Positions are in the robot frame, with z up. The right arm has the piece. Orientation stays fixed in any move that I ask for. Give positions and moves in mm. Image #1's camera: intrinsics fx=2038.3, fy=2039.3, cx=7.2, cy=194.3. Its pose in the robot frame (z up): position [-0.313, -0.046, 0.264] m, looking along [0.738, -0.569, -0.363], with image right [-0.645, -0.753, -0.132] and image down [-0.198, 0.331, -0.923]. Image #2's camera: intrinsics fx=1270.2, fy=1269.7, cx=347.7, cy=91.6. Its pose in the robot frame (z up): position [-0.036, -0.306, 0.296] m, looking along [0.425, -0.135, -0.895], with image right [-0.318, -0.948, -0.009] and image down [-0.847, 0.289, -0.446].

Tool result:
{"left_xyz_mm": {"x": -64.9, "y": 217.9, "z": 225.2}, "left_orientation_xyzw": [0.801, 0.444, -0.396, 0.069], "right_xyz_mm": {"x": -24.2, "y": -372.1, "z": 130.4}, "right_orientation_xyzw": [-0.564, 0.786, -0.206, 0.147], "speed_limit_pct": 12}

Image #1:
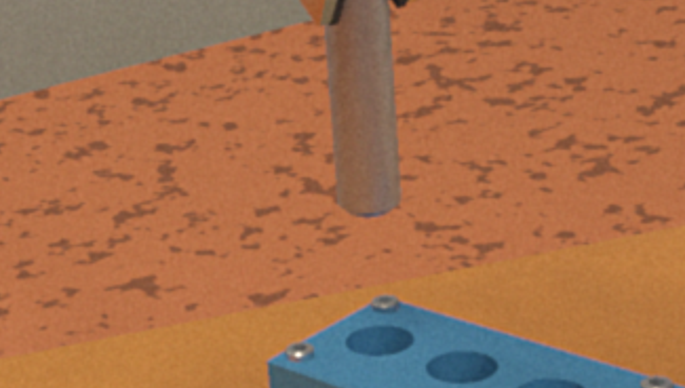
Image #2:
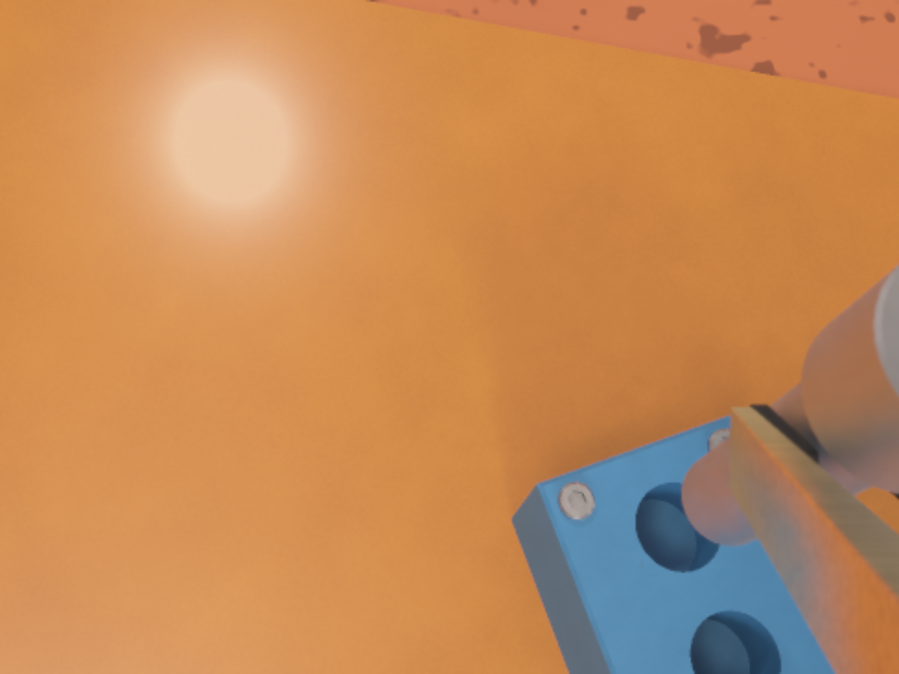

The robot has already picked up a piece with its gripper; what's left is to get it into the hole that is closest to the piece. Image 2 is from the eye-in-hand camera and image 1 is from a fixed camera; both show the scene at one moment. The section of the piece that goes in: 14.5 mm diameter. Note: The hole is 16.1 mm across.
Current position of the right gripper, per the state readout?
{"x": -24.2, "y": -372.1, "z": 130.4}

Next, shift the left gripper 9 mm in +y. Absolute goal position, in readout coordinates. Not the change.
{"x": -64.9, "y": 226.9, "z": 225.2}

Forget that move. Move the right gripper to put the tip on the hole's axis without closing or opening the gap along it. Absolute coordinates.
{"x": -23.8, "y": -372.5, "z": 130.4}
